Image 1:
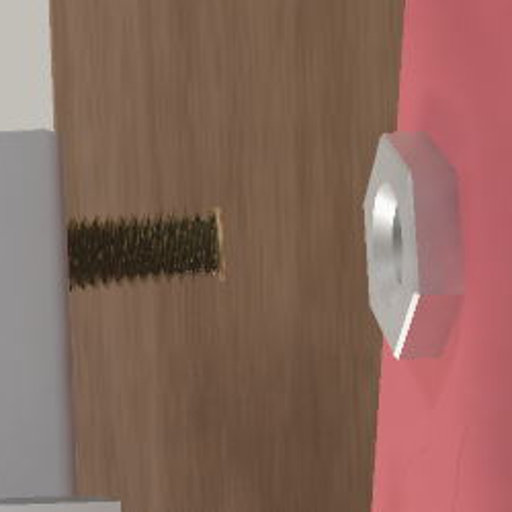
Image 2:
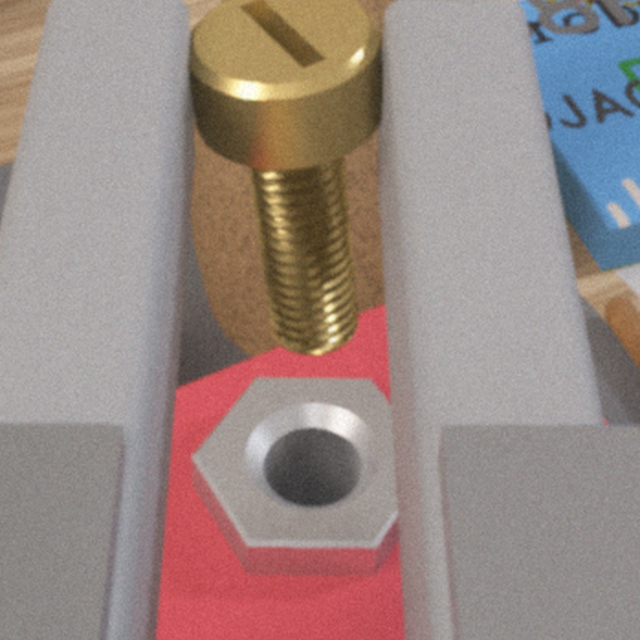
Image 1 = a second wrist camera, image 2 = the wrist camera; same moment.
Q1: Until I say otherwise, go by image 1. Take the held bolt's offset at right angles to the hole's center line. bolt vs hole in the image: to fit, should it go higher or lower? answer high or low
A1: low
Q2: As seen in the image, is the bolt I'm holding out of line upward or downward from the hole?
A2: upward
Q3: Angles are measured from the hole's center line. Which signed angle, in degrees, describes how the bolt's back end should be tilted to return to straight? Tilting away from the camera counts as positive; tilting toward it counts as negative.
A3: -5°
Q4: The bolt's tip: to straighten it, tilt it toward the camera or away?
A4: Away, by 5°.
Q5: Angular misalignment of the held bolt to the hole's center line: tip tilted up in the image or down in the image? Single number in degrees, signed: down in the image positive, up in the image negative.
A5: -2
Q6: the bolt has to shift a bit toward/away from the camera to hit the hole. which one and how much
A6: toward, 0.7 mm
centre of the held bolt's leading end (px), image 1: (222, 243)
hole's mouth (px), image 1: (386, 245)
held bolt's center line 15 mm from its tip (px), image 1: (76, 254)
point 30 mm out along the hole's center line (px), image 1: (88, 256)
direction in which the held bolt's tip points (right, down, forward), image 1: [0.98, -0.07, -0.17]
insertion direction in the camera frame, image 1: [1.00, -0.04, -0.07]
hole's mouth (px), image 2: (312, 455)
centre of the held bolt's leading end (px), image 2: (315, 325)
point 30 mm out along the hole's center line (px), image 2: (318, 218)
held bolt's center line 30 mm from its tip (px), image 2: (283, 47)
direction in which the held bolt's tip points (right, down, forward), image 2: [0.08, 0.81, 0.58]
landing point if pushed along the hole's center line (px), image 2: (312, 446)
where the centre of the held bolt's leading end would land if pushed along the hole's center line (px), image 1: (385, 237)
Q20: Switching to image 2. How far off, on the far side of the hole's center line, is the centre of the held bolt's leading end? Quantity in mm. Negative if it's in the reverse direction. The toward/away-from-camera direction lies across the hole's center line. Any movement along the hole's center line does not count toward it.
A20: 1.0
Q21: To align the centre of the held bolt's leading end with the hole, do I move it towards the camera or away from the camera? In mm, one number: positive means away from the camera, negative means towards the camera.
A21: -1.0
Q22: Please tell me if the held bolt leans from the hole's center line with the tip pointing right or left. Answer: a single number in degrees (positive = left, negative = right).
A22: -6
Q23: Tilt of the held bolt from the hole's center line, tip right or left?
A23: right
